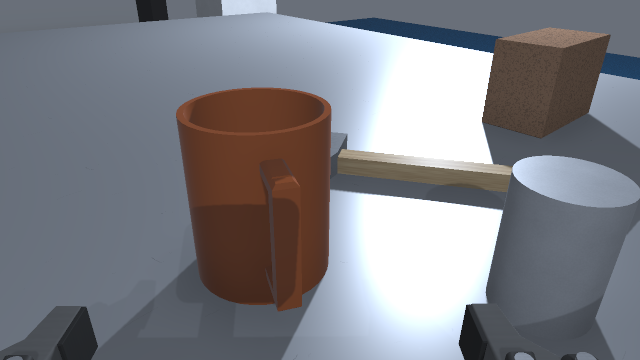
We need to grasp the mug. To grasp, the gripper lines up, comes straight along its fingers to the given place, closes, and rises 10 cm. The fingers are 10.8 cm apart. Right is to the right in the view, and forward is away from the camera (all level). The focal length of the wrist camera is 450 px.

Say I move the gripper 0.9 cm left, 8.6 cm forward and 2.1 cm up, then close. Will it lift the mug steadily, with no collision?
No

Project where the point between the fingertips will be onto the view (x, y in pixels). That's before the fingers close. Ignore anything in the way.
(272, 145)
